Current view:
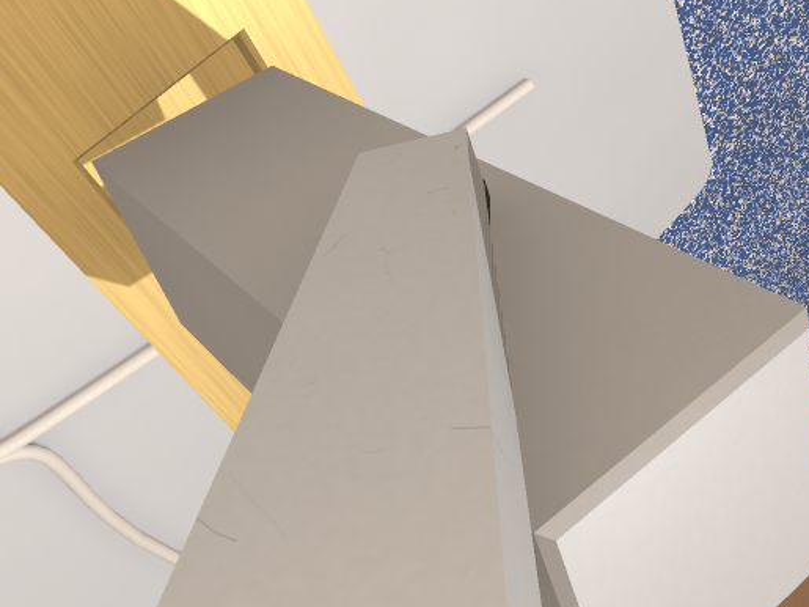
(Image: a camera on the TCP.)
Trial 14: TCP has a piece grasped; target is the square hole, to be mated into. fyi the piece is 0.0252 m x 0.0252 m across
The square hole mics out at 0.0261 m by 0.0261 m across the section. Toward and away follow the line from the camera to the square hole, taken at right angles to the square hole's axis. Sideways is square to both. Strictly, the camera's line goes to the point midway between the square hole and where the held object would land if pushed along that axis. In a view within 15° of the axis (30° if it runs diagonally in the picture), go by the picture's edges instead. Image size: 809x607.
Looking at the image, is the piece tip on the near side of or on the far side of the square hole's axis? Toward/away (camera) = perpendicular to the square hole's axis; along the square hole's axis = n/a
Near side
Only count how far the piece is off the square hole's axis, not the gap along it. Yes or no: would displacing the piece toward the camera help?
No
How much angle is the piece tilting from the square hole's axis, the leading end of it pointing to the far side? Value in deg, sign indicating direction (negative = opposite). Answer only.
8.0
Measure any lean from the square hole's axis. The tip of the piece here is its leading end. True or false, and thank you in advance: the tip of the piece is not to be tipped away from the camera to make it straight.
True
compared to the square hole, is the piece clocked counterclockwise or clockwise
clockwise
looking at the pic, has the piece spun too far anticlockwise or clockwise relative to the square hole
clockwise
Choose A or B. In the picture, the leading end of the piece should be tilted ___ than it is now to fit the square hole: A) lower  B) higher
B
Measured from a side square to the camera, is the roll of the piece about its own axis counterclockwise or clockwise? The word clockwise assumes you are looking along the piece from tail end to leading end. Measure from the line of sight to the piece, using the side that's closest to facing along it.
Clockwise
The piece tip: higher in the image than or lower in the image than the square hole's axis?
Lower
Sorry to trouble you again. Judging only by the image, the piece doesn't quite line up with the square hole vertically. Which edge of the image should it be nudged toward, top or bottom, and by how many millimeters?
Top, 2.0 mm
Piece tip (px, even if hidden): (223, 194)
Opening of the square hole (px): (213, 167)
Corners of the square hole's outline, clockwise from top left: (80, 162), (242, 36), (325, 171), (187, 288)
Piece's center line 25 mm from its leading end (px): (313, 258)
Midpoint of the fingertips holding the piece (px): (476, 313)
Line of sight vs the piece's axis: 28.8°
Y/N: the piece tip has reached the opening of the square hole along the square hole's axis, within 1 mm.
No
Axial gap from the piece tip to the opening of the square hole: 0.0087 m
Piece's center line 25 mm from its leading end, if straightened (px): (327, 279)
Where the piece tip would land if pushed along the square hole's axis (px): (192, 169)
